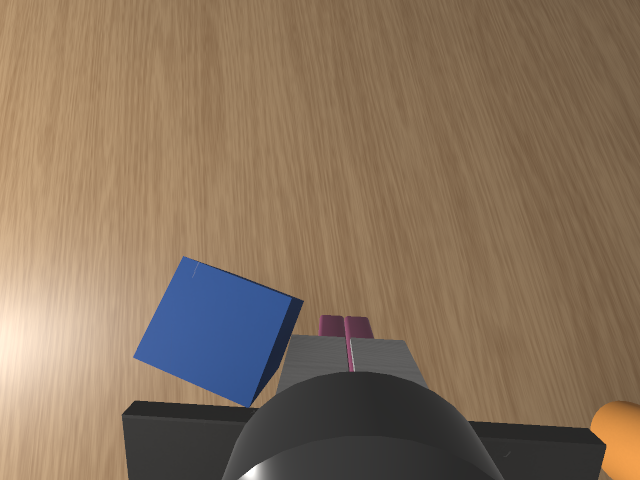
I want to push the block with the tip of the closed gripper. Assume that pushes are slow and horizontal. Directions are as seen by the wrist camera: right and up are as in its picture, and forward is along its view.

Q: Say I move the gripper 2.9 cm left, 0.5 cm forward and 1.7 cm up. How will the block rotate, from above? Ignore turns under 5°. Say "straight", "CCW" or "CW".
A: CCW

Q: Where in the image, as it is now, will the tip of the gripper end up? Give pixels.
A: [288, 300]
